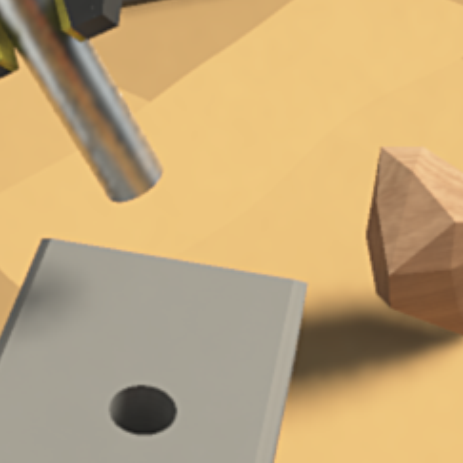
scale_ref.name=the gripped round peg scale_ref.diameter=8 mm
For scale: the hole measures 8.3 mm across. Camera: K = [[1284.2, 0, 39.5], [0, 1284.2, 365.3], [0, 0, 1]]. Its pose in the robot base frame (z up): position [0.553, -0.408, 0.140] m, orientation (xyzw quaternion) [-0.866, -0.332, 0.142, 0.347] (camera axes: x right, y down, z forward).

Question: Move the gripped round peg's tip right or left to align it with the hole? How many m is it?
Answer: 0.0025 m right

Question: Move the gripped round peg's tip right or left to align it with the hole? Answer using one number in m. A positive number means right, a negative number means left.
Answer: 0.0025

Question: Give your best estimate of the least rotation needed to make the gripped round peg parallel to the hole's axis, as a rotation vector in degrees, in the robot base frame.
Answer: [-15, 25, 0]

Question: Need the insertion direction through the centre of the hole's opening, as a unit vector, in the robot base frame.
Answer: [0.00, 0.00, -1.00]

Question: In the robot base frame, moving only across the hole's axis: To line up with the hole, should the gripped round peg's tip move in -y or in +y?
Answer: -y

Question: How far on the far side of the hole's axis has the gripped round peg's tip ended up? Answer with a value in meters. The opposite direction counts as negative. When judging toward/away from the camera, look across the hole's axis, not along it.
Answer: 0.0250

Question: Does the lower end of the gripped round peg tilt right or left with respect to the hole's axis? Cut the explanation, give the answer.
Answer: Right

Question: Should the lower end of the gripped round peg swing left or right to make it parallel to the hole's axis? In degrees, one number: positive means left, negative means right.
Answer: 29

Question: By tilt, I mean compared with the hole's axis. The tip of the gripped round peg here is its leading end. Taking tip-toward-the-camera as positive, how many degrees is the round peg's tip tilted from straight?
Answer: 3 degrees

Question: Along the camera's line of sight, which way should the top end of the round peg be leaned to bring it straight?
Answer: Toward the camera
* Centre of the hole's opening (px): (142, 409)
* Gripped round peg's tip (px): (134, 181)
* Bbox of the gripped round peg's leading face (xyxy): [107, 160, 163, 202]
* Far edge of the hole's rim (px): (144, 385)
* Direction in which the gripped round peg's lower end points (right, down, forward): [0.49, 0.67, 0.56]
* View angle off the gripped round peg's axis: 60 degrees
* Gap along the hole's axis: 0.0154 m
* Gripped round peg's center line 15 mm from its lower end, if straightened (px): (139, 80)
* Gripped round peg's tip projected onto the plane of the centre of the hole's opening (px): (130, 272)
